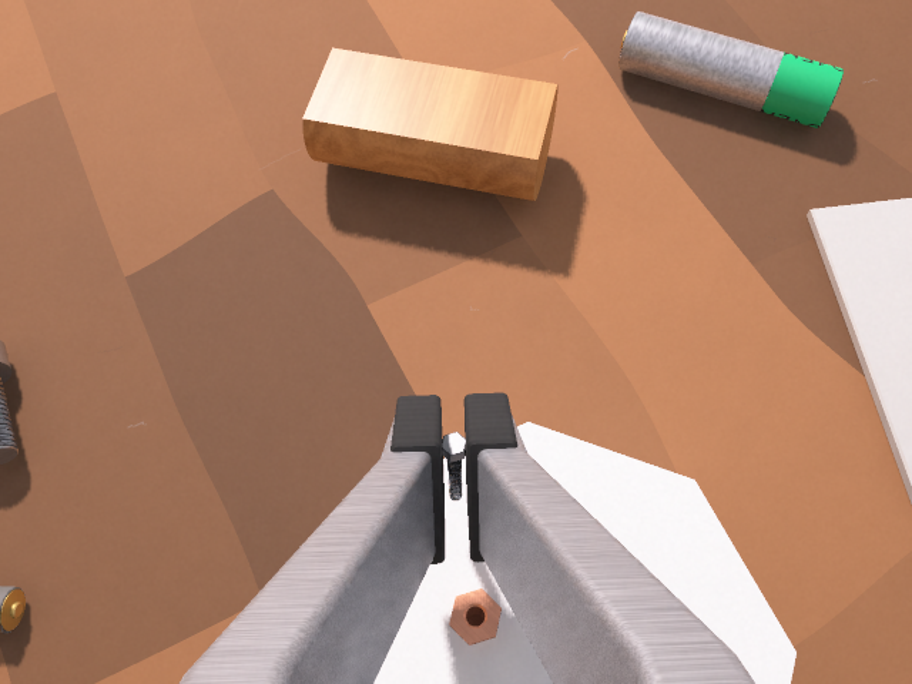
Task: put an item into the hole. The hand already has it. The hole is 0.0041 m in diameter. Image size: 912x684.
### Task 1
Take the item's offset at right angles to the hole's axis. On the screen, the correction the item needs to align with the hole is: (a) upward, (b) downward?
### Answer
(b) downward
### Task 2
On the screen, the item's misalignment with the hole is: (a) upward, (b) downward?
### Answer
(a) upward
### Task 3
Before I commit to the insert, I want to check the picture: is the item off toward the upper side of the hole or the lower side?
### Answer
It's off toward the upper side in the picture.
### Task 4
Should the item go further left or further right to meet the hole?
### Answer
right
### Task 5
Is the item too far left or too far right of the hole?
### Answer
left
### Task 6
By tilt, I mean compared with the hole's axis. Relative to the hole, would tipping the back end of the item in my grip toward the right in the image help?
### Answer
No
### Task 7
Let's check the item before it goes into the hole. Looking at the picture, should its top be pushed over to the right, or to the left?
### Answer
Left
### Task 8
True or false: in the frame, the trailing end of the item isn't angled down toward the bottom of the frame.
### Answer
True
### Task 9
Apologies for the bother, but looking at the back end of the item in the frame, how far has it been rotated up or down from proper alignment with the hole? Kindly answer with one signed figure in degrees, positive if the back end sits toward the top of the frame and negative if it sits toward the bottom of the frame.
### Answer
+7°
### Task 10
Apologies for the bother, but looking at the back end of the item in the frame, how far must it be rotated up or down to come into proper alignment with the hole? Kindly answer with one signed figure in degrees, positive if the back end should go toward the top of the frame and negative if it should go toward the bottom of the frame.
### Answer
-7°
